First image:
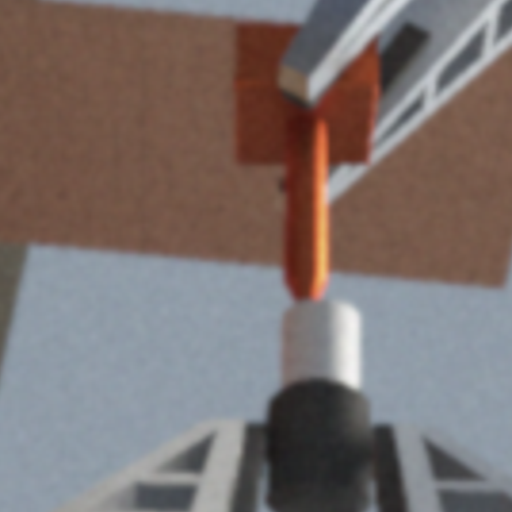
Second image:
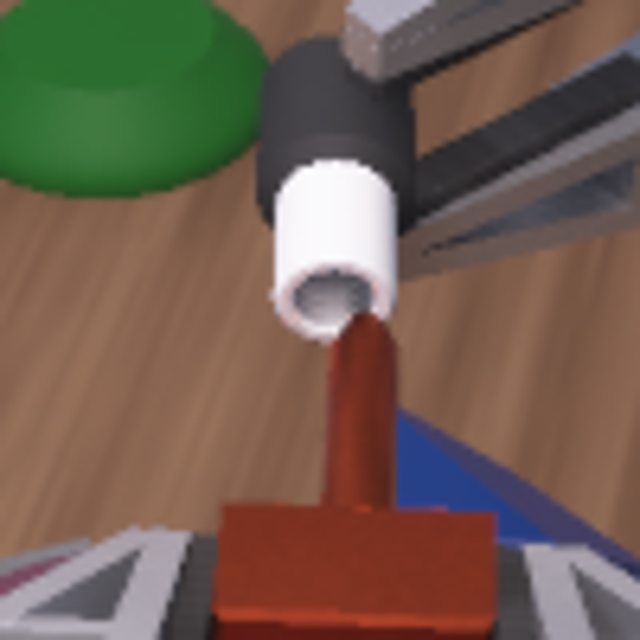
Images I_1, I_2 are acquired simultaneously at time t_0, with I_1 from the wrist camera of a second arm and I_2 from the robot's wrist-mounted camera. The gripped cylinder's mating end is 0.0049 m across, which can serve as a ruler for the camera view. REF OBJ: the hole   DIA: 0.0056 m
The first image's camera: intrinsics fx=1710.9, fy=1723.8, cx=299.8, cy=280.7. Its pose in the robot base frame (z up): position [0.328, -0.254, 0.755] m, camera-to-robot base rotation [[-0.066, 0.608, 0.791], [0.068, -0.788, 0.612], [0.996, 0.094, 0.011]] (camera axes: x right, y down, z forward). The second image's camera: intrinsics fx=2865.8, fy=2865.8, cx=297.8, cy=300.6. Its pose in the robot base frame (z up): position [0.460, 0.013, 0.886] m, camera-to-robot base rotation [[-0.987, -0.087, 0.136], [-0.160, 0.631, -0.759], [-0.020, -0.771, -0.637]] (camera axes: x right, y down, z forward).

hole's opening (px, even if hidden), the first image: (319, 315)
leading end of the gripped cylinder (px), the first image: (304, 304)
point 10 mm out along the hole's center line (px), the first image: (320, 239)
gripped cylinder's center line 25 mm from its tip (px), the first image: (304, 123)
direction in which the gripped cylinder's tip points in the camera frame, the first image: [0.00, 0.86, -0.51]
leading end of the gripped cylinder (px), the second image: (365, 322)
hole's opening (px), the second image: (334, 302)
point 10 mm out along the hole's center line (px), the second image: (333, 405)
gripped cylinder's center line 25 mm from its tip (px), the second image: (354, 597)
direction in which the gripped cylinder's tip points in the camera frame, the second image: [0.04, -0.69, 0.72]
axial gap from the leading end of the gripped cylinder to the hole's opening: 0.1 mm
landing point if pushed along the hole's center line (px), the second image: (365, 321)
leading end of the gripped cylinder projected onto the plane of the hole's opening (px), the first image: (304, 305)

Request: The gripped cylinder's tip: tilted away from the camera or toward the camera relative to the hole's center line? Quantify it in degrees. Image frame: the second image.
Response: toward, 1°

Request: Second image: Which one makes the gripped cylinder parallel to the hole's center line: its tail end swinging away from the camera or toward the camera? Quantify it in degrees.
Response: toward, 1°

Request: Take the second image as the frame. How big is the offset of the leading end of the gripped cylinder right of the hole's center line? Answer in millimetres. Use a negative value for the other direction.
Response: 2.1

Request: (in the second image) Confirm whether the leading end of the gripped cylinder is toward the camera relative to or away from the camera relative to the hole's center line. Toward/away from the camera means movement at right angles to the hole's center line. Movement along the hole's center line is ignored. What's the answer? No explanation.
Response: away

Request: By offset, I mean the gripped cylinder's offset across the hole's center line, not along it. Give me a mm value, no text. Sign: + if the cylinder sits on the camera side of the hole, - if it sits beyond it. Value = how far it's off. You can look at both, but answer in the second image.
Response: -1.8

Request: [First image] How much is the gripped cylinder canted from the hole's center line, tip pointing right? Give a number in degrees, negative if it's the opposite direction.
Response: 1

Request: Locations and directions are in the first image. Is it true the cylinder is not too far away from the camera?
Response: Yes

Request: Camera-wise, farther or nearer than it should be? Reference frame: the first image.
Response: Nearer
